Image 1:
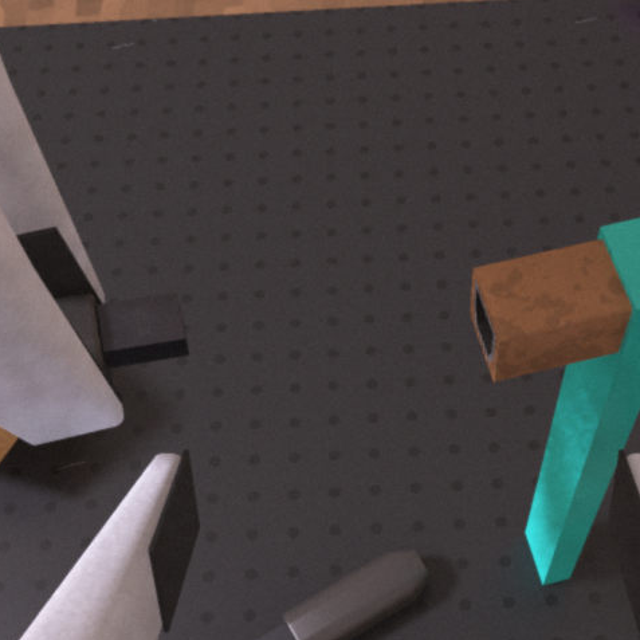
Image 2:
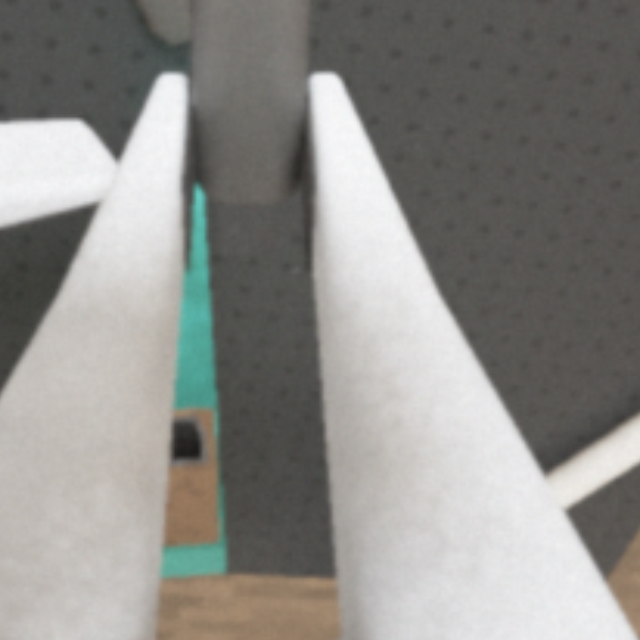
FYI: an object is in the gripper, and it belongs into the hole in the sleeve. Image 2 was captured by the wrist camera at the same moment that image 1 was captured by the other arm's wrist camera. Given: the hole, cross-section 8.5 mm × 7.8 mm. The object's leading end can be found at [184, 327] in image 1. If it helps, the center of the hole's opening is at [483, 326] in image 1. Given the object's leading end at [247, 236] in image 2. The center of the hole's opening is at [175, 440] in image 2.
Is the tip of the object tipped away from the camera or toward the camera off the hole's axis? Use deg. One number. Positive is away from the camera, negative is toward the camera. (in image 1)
+6

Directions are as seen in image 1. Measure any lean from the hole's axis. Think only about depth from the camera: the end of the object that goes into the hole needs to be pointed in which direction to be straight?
Toward the camera

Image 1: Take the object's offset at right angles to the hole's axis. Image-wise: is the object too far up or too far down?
Too far up

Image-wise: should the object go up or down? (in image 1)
Down

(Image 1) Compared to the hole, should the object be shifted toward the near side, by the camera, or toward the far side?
Toward the near side, 7.2 mm.

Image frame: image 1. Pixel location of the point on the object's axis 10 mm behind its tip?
[116, 338]

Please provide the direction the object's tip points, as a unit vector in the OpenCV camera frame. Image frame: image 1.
[0.97, -0.18, 0.19]

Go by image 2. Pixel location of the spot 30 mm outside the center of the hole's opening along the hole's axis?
[167, 311]

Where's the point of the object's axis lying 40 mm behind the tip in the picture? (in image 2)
[249, 13]

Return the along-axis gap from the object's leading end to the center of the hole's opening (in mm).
43.6 mm

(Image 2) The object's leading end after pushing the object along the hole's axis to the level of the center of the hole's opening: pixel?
[247, 433]

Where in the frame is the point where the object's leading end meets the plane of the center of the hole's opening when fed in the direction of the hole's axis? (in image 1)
[461, 264]

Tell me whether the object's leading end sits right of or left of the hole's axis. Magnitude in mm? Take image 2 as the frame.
Right, 12.1 mm

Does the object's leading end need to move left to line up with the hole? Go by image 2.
Yes

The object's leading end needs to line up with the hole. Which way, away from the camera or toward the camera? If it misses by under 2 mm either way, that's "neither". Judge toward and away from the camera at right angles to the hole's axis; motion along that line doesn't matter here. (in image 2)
neither
